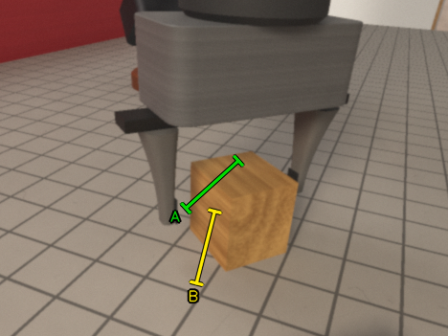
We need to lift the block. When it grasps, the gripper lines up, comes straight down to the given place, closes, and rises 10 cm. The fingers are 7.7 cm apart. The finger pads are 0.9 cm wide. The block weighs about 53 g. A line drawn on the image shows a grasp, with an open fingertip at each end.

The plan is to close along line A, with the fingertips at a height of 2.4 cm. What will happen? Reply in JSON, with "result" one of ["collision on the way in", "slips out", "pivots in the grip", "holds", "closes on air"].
{"result": "slips out"}
